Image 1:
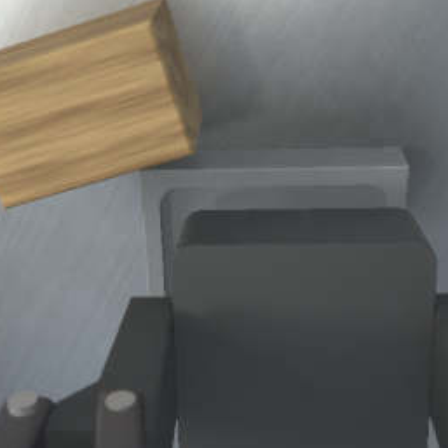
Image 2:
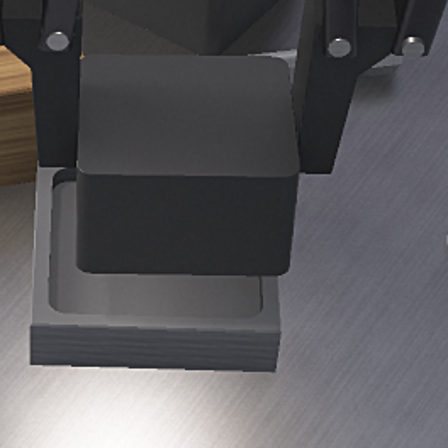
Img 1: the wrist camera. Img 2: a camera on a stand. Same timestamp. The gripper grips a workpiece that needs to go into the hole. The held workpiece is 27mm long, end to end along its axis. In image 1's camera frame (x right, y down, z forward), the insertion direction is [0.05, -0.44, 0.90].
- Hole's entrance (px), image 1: (273, 290)
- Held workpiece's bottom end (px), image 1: (298, 318)
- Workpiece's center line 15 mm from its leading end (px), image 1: (300, 344)
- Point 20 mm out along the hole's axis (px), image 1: (274, 333)
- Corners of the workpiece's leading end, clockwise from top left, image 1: (182, 210), (416, 207), (407, 419), (190, 419)
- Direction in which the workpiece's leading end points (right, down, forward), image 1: [0.07, -0.32, 0.94]
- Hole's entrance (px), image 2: (154, 240)
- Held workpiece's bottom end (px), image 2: (180, 211)
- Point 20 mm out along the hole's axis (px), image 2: (159, 177)
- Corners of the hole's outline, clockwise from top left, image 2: (52, 166), (256, 171), (263, 319), (47, 313)
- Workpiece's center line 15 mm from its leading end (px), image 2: (183, 157)
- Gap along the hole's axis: 10.8 mm
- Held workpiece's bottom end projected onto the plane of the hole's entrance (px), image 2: (177, 245)
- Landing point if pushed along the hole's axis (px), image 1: (296, 295)
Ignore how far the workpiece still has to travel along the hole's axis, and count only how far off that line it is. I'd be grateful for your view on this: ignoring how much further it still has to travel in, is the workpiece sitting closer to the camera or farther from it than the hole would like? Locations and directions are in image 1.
farther
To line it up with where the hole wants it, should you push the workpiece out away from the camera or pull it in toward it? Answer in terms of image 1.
Pull in
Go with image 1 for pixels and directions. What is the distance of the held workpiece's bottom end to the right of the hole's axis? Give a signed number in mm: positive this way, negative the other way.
+5.1
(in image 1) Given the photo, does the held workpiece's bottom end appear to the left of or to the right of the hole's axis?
Right
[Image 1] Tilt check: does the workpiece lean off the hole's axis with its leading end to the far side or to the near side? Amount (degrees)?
Far side, 7°
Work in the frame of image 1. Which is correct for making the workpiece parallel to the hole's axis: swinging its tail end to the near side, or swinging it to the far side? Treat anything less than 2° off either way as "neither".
Far side
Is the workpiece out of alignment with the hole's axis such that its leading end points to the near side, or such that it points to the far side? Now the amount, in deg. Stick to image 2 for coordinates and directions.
Near side, 7°
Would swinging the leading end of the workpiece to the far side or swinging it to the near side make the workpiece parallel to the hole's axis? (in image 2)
Far side
